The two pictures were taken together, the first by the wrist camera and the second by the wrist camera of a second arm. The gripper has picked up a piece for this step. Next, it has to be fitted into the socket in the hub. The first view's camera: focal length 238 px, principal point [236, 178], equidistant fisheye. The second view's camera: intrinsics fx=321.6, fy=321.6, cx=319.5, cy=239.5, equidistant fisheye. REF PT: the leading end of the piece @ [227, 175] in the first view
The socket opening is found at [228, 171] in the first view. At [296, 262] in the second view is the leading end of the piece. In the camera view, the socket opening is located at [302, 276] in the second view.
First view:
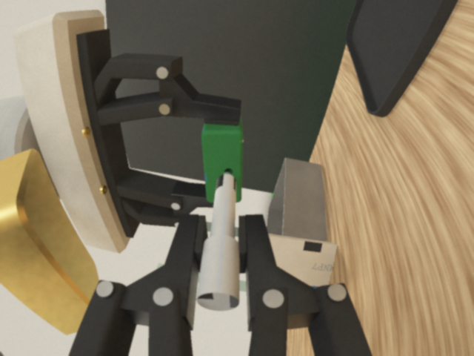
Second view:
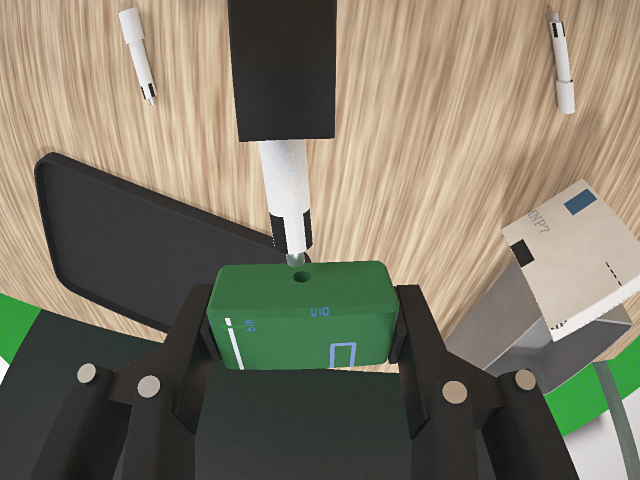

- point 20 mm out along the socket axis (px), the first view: [227, 203]
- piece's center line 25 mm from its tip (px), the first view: [223, 216]
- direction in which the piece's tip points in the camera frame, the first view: [0.01, -0.55, 0.83]
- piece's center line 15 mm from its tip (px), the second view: [287, 194]
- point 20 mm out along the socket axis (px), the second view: [298, 187]
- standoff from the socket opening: 4 mm
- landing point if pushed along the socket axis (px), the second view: [297, 278]
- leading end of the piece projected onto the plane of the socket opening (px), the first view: [227, 169]

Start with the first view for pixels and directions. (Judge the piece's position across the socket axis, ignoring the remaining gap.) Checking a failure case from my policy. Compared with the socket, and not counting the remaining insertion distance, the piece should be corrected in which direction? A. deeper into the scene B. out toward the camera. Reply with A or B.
A

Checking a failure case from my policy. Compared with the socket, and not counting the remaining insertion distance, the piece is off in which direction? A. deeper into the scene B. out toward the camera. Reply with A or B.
B

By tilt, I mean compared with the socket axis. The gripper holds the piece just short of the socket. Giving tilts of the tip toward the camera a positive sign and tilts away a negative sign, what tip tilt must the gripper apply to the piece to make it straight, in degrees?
+3°

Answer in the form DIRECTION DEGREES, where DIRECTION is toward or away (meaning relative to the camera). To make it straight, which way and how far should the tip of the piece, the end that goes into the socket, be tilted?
toward 3

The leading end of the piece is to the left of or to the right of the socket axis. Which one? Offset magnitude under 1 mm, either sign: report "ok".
ok

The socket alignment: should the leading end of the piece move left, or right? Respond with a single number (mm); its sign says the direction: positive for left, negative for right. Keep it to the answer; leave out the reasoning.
-1
